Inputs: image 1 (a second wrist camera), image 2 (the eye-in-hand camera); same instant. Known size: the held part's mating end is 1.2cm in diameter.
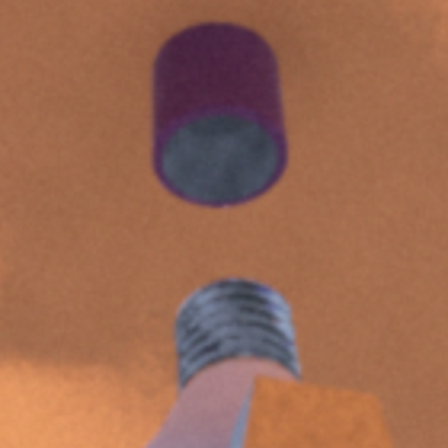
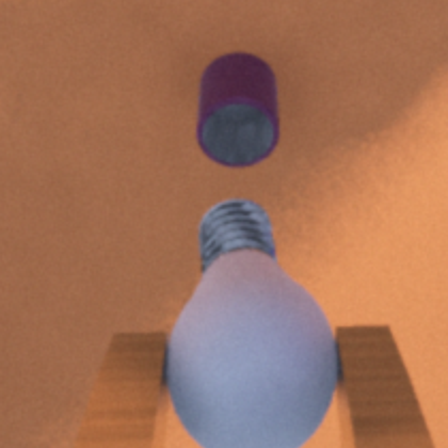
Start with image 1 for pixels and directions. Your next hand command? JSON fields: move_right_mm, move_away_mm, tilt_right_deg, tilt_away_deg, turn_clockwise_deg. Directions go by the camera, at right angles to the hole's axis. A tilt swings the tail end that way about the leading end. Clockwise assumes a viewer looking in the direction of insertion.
{"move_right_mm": -0.4, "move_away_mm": -0.6, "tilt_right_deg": -2, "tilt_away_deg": 6, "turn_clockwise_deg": 0}
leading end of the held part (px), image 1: x=232, y=318
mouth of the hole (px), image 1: x=220, y=159
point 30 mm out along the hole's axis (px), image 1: x=231, y=366
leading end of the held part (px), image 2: x=234, y=225
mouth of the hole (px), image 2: x=238, y=134
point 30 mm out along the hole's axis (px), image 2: x=237, y=253
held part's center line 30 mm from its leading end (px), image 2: x=255, y=388
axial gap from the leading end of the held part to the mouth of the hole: 23.4 mm
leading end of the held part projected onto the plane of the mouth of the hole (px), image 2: x=235, y=136
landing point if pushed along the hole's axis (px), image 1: x=223, y=163
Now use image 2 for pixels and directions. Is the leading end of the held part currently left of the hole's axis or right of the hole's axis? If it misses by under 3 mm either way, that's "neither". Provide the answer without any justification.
neither
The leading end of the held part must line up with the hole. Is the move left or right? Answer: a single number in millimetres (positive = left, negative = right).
-0.5
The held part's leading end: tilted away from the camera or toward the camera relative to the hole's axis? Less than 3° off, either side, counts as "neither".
neither
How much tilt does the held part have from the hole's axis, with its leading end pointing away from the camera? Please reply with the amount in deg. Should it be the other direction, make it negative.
0
